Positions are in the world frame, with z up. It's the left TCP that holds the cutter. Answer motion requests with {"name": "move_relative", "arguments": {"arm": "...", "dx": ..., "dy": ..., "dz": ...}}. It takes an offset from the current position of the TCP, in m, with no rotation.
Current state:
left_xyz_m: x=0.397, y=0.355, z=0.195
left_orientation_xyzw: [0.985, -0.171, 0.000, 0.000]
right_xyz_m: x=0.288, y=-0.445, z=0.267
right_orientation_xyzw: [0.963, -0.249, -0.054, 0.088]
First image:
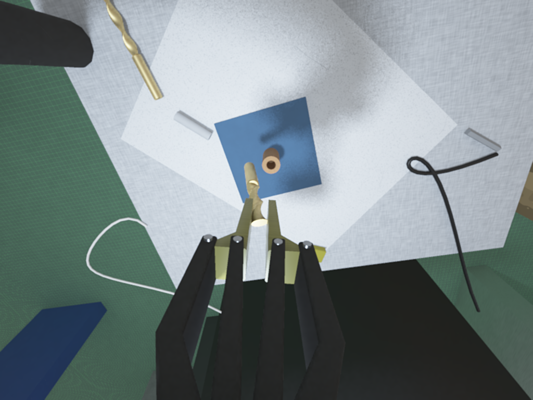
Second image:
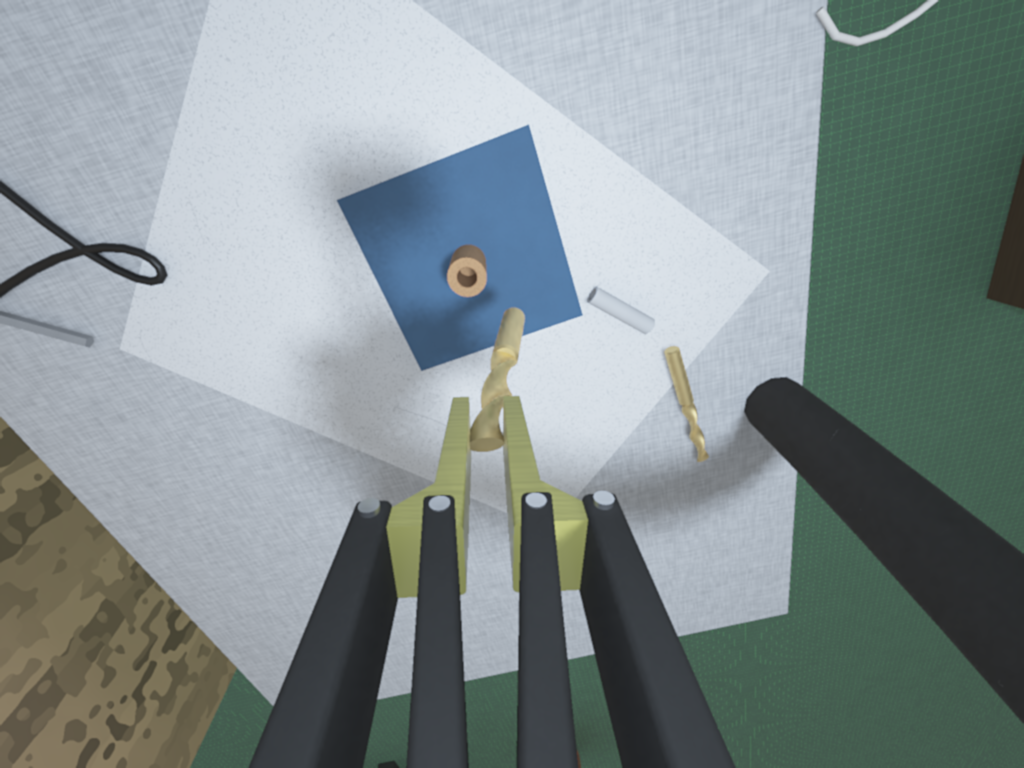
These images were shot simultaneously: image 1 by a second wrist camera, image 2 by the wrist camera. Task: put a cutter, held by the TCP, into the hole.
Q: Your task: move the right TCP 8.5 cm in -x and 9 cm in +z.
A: {"name": "move_relative", "arguments": {"arm": "right", "dx": -0.085, "dy": 0.000, "dz": 0.090}}
